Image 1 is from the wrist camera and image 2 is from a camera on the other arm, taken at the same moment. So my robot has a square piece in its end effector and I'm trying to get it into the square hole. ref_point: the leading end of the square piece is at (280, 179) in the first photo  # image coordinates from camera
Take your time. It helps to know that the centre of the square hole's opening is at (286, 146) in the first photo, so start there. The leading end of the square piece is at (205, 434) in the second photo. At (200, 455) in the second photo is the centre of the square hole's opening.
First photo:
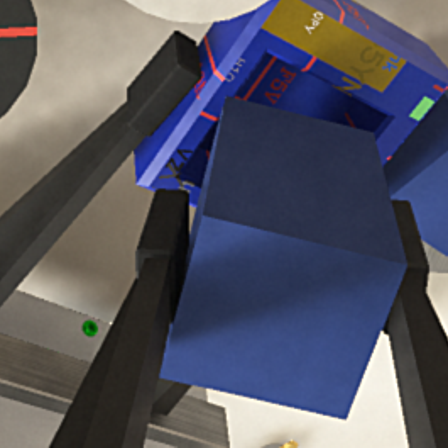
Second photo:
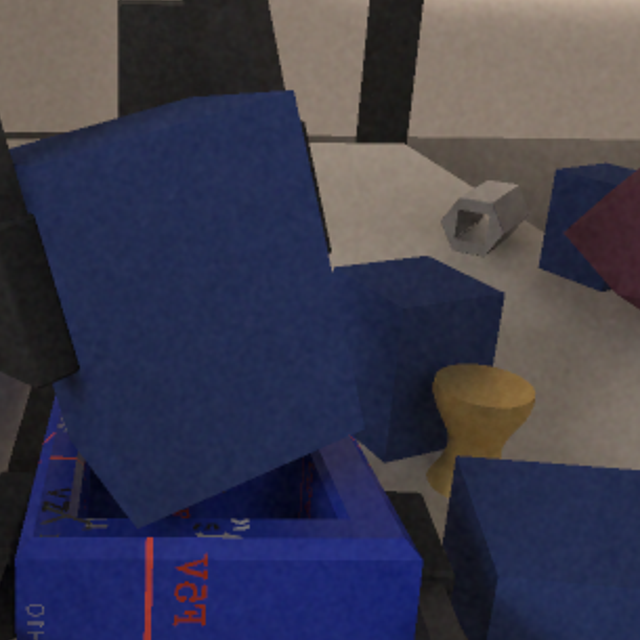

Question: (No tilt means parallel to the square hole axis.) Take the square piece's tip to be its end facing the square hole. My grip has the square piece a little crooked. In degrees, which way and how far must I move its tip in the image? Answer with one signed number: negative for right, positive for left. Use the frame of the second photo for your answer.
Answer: 16°

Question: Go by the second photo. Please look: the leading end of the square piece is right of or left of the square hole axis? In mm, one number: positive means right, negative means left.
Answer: 0.5

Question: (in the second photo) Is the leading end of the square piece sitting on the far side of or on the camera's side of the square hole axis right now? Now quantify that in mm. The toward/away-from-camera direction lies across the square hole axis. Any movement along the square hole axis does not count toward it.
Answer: 4.7 mm to the camera's side

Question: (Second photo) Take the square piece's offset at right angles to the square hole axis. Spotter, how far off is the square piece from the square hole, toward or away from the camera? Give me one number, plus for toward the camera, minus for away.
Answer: +4.7 mm

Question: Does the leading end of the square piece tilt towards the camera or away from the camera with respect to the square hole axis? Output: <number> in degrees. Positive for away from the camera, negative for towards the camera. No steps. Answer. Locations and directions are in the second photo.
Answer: 2

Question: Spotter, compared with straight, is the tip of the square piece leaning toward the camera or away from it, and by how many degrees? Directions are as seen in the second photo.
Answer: Away from the camera, 2°

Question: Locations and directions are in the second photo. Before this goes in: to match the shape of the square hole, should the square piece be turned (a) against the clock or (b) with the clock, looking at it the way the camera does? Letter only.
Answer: b

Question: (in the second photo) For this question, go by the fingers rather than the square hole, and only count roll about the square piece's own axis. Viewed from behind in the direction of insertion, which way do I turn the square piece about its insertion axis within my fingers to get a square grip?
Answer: Anticlockwise

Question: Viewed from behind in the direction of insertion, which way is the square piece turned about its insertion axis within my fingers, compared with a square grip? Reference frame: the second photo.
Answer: Clockwise
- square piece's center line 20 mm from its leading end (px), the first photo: (279, 239)
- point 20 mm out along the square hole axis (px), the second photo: (206, 314)
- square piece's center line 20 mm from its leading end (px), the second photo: (167, 290)
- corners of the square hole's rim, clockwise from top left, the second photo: (90, 409), (295, 411), (340, 515), (76, 513)
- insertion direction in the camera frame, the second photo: [-0.03, 0.97, 0.25]
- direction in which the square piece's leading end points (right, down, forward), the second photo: [0.24, 0.93, 0.26]
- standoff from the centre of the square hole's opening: 5.2 mm
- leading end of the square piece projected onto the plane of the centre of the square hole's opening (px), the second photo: (204, 471)
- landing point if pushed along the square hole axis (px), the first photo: (274, 163)
